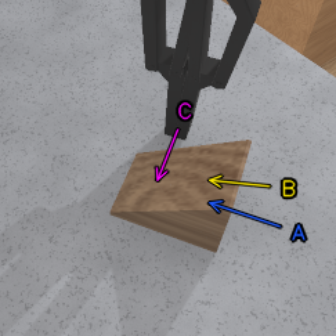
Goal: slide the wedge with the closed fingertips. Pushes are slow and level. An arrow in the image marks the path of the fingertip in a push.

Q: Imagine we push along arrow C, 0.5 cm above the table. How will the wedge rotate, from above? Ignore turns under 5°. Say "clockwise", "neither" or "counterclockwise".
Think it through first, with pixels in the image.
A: The push goes from (178, 129) to (157, 179).
In the image, it goes mostly down.
The center of mass is at (192, 191). Projected to the push's height, it's at (189, 201).
The push's line passes left of the center of mass.
Pushing down, left of the center of mass, turns it counterclockwise.
Answer: counterclockwise
